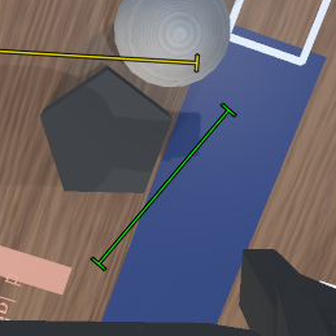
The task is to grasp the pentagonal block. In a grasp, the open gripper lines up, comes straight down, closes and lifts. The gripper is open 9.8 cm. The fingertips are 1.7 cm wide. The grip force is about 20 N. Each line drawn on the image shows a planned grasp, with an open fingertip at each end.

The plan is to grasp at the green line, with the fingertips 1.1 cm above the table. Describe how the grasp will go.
A finger catches its edge, and pushes it aside.
